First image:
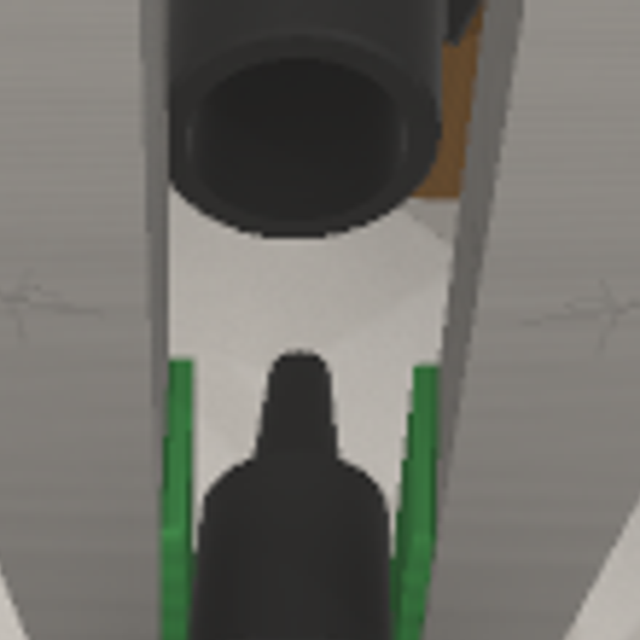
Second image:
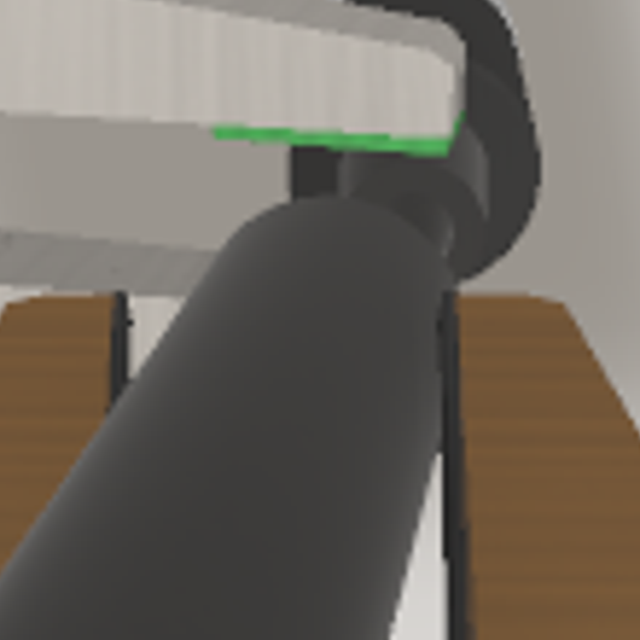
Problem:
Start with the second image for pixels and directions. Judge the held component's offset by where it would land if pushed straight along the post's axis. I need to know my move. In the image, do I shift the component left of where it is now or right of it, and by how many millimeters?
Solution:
Right of it, 4.4 mm

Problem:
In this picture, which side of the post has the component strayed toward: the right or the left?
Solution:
It has strayed toward the left.

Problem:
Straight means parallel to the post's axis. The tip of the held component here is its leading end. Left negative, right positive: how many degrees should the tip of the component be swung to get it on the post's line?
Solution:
-6°

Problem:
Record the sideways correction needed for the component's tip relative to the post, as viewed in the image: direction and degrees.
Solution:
Left, 6°

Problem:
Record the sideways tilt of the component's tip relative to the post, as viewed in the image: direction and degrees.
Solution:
Right, 6°
